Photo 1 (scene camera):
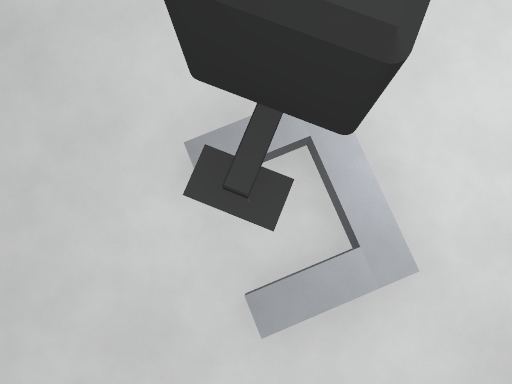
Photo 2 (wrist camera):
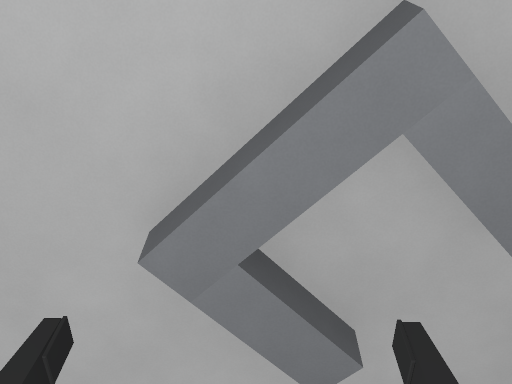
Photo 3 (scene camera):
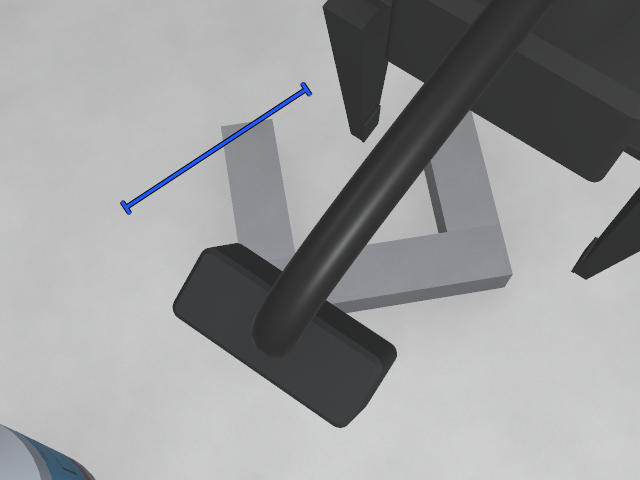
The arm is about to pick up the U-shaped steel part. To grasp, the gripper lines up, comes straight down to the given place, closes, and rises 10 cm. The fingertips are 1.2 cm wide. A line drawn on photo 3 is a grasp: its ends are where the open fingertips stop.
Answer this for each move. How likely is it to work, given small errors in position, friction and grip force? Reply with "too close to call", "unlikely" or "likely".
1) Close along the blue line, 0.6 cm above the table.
unlikely
